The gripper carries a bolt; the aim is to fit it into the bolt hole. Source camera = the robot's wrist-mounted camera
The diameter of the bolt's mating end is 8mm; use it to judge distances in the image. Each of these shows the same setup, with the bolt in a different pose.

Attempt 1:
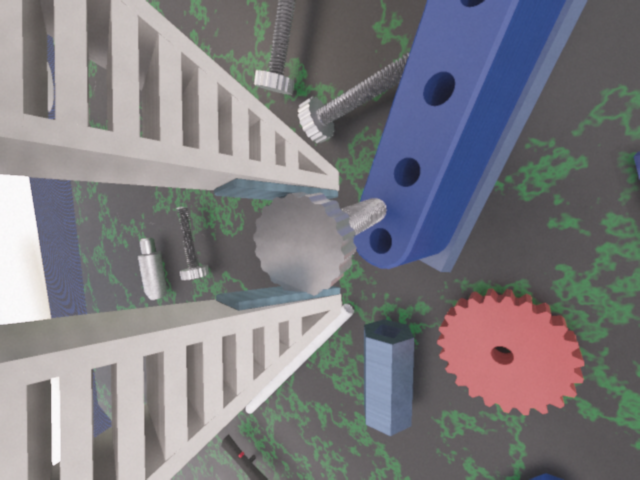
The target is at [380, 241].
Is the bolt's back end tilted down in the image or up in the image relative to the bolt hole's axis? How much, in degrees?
down, 9°

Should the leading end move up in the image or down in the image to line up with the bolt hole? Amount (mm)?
down, 10.5 mm
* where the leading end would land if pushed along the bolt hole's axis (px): [377, 209]
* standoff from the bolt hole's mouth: 1.3 mm

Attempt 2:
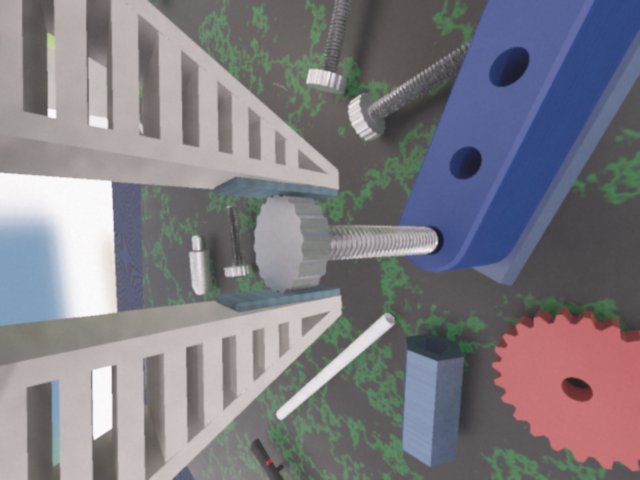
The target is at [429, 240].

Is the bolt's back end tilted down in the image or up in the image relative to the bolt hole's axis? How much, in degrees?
0°

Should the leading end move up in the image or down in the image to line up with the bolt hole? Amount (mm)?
0.0 mm
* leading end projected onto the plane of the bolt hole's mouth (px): [429, 240]
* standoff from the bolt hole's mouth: 2.0 mm

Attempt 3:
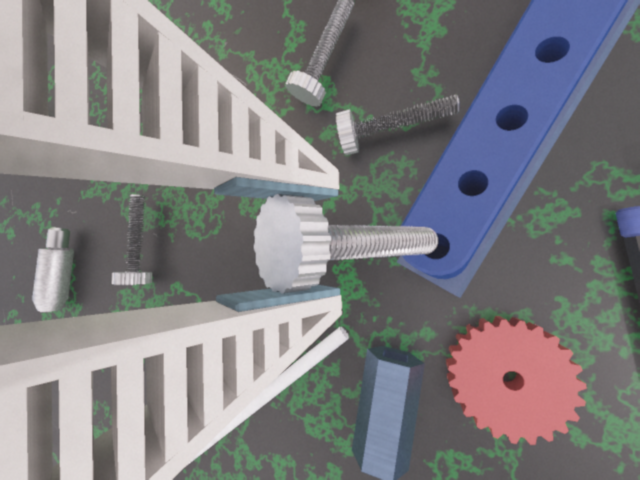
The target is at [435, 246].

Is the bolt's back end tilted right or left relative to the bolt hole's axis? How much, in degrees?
left, 28°

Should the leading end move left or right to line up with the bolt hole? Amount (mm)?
right, 1.8 mm
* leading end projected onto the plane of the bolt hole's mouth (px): [429, 246]

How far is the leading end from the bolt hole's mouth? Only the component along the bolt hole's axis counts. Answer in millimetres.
Unclear when looking along the axis: probably 5 to 16 mm. A look from the side would settle it.

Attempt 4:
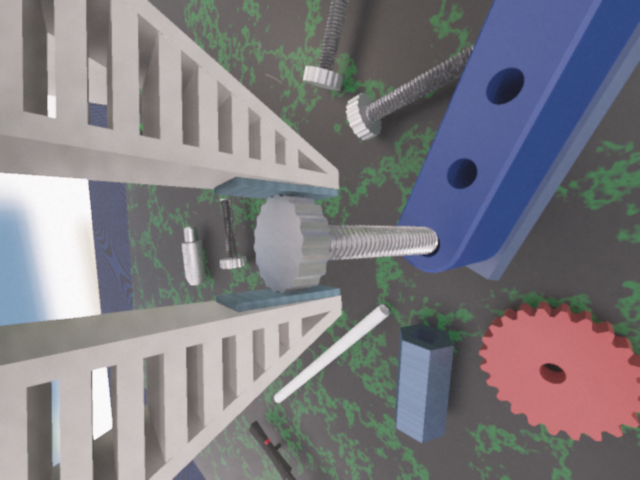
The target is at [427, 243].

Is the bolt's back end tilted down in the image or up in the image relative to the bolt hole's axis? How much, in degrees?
up, 3°

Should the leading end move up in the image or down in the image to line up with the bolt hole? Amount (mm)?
down, 1.0 mm
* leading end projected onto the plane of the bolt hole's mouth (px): [438, 239]
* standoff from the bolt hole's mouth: 7.5 mm

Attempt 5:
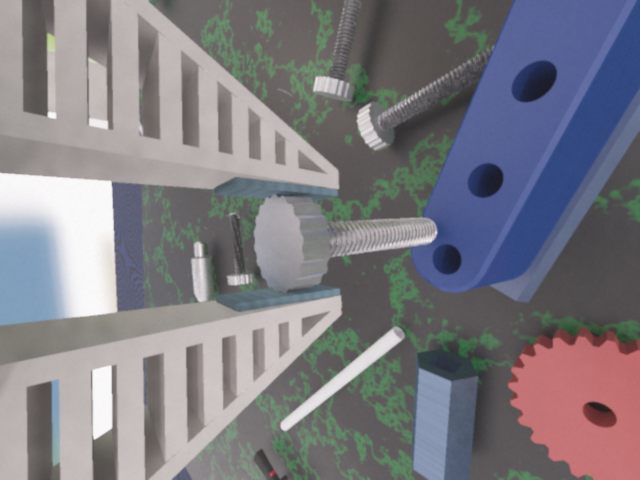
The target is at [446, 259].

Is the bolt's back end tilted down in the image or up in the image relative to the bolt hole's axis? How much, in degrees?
down, 3°

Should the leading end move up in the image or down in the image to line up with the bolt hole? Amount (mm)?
down, 8.5 mm
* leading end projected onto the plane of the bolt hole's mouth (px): [430, 231]
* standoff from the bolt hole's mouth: 2.5 mm
